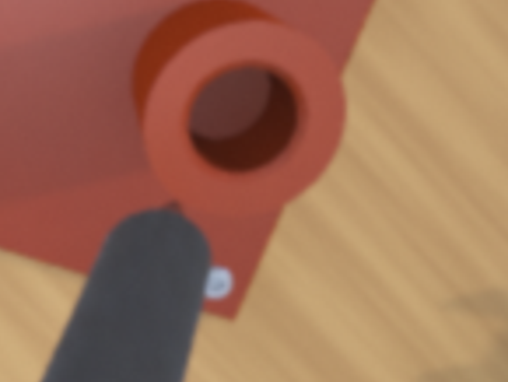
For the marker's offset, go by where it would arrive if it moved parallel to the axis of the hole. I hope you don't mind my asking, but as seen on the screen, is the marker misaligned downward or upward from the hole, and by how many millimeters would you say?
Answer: Downward, 10.5 mm
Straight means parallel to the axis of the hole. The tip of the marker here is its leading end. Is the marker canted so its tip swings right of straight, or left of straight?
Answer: Right
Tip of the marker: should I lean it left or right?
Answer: Left.
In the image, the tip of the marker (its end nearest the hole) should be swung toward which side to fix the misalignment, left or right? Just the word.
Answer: left
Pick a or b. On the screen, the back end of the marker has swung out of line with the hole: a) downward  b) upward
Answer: a
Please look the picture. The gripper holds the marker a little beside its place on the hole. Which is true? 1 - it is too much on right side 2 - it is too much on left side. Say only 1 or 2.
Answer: 2
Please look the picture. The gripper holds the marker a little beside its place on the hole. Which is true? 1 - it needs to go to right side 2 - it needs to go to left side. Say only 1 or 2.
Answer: 1
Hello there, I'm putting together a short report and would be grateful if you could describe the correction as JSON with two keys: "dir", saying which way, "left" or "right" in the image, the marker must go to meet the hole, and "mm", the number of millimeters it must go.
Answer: {"dir": "right", "mm": 6.8}
